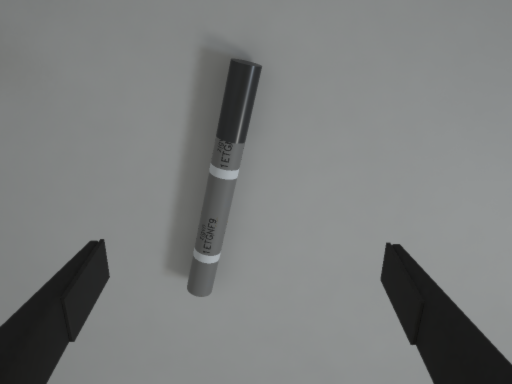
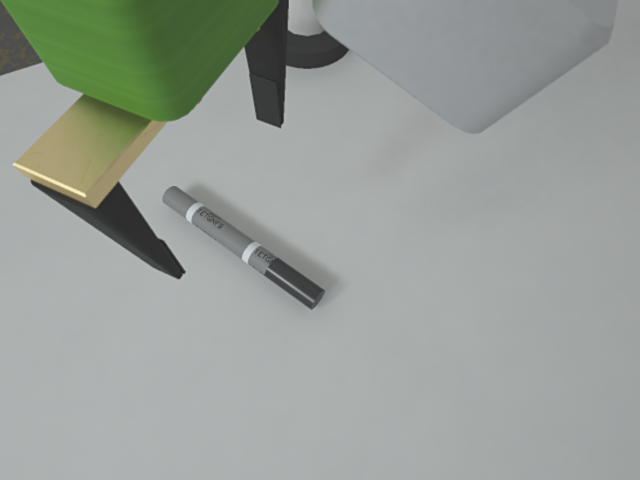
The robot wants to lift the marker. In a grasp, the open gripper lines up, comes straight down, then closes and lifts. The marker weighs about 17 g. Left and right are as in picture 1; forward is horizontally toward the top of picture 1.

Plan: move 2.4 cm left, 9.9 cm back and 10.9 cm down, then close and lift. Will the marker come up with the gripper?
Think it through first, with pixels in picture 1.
Open fingertips: (146, 298) and (281, 299)
Their height above the table: 0.4 cm
Way in: clear.
Between the pads: nothing. They close 0.2 cm to the side of it.
Answer: No

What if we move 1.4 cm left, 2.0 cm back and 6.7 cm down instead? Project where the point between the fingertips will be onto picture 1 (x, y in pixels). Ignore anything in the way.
(220, 218)

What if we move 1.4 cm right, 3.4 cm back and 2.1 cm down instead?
(282, 305)

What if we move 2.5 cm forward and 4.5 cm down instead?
(247, 142)

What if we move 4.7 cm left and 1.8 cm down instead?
(114, 232)

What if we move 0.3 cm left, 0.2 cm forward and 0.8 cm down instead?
(237, 242)

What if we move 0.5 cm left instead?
(230, 259)

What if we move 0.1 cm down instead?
(245, 257)

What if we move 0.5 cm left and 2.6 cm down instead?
(232, 221)
